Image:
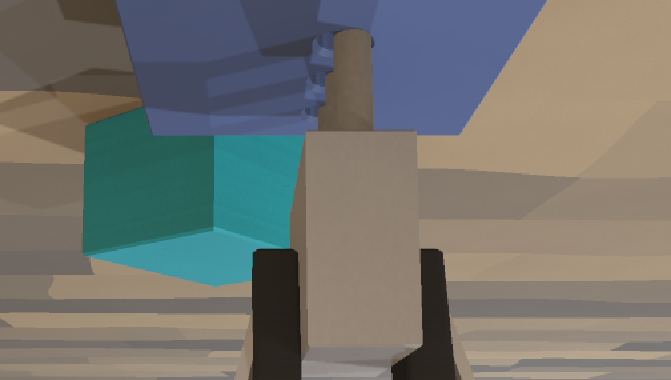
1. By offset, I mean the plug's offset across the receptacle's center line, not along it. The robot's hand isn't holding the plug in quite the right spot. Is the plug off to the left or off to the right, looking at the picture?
It's off to the right.
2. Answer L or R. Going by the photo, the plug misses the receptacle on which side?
R
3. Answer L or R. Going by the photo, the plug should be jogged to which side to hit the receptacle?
L
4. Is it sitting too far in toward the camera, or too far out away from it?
Too far in toward the camera
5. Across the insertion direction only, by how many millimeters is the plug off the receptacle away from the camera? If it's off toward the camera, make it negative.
-2 mm
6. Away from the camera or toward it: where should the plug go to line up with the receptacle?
Away from it
